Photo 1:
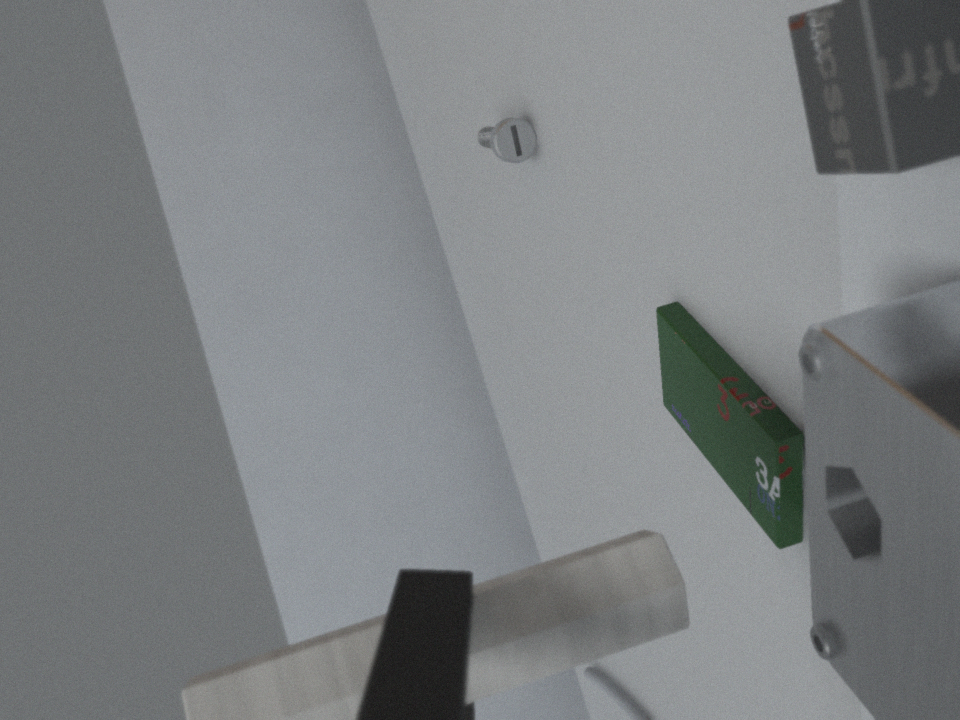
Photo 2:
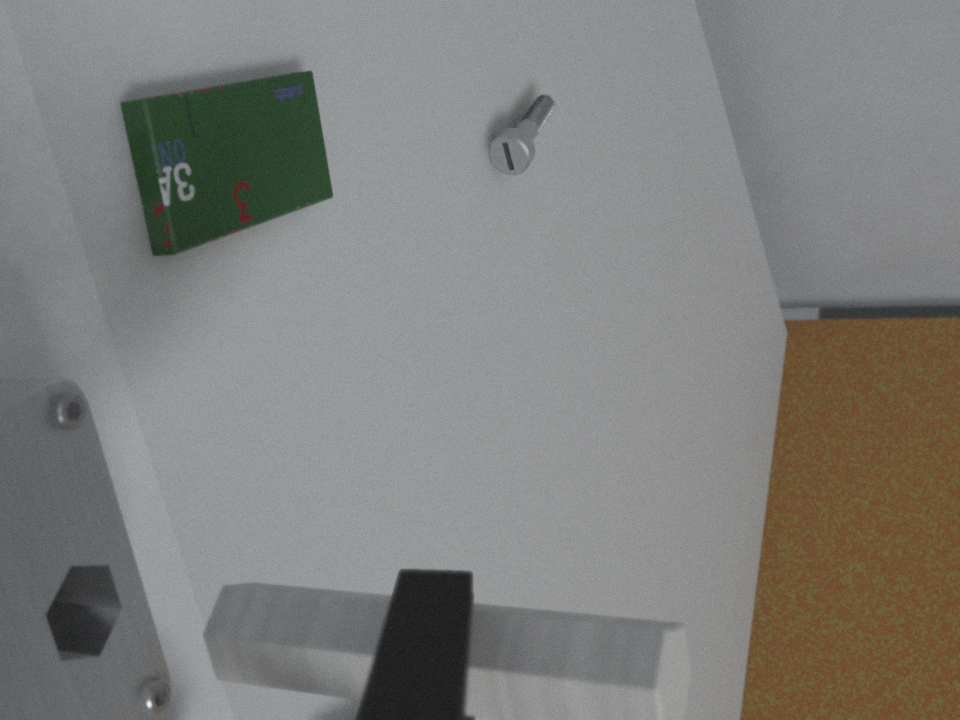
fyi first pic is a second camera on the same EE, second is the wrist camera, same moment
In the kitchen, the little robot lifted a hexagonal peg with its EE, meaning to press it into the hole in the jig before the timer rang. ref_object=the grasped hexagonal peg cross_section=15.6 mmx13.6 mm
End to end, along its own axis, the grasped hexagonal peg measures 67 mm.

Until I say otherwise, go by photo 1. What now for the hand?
It's lined up and straight, so guide it straight in.
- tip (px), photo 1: (668, 576)
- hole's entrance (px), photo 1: (852, 514)
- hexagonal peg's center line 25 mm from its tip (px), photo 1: (501, 632)
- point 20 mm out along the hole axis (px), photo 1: (727, 557)
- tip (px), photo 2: (233, 629)
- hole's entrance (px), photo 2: (85, 611)
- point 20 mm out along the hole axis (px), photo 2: (185, 624)
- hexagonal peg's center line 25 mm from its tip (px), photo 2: (379, 646)
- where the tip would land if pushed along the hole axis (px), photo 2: (85, 611)
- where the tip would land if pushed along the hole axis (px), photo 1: (852, 514)
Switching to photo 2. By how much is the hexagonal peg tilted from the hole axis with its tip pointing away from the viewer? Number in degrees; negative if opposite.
0
